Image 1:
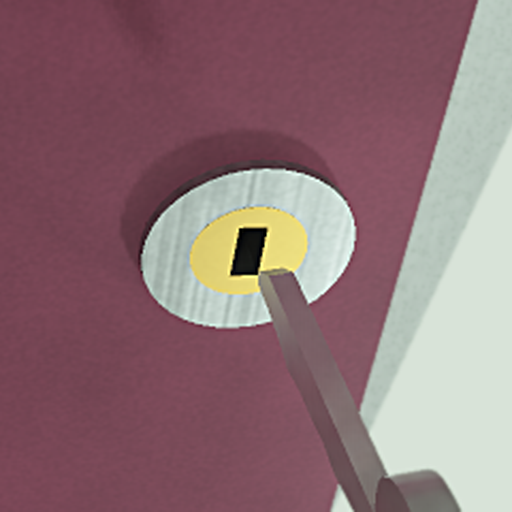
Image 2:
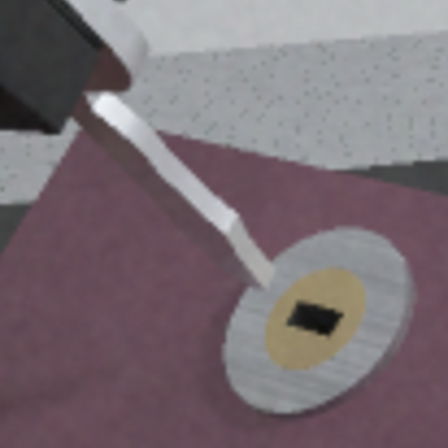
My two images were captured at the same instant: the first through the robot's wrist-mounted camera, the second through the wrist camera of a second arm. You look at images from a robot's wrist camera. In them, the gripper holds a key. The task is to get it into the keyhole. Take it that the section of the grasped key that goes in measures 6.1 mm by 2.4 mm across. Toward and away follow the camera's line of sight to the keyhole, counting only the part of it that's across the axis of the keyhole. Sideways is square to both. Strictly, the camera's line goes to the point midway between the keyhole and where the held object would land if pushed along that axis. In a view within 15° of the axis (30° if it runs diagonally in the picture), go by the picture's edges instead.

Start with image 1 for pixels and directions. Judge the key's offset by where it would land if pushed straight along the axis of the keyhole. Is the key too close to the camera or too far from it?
Too close

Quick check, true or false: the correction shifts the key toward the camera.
False

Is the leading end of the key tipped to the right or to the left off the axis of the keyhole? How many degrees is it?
3.7° left

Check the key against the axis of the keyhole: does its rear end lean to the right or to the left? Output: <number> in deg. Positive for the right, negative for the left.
3.7

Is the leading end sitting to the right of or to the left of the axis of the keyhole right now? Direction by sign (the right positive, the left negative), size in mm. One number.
1.3

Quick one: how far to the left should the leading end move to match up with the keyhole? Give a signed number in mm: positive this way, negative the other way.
1.3

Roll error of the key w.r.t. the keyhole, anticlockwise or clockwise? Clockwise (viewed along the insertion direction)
Anticlockwise

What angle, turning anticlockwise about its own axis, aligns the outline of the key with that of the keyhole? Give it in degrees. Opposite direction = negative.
-7.1

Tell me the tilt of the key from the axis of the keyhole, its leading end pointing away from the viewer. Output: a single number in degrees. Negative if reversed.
1.8

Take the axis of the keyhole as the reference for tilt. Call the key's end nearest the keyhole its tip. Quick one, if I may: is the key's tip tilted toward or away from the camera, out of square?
Away
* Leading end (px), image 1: (270,276)
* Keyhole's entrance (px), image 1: (248,251)
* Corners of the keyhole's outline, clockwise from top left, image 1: (239,227), (268,226), (257,274), (229,275)
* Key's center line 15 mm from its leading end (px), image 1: (322,392)
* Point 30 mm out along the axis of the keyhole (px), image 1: (332,503)
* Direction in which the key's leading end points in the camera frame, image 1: [-0.14, -0.51, 0.85]
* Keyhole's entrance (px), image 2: (314,318)
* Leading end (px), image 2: (264,278)
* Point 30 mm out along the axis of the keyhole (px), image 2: (140,148)
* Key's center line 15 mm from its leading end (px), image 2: (176,187)
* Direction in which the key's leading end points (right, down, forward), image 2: [0.46, 0.50, 0.73]
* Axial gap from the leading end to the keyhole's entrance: 6.2 mm
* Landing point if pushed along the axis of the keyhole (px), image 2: (298,311)
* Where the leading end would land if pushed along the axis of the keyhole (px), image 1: (255,232)
